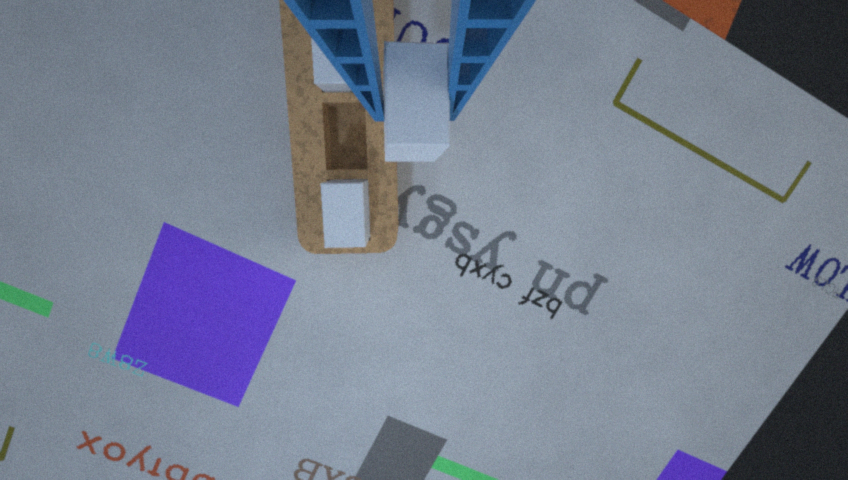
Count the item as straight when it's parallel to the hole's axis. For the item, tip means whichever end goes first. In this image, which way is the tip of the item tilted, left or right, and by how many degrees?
Left, 4.0 degrees
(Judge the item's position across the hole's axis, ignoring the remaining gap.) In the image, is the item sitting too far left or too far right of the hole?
Right
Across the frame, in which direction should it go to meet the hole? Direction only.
left
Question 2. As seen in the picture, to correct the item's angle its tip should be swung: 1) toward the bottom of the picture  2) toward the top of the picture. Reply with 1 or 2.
2
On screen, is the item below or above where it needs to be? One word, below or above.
above
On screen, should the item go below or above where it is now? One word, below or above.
below
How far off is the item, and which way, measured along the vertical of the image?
3.0 mm toward the top
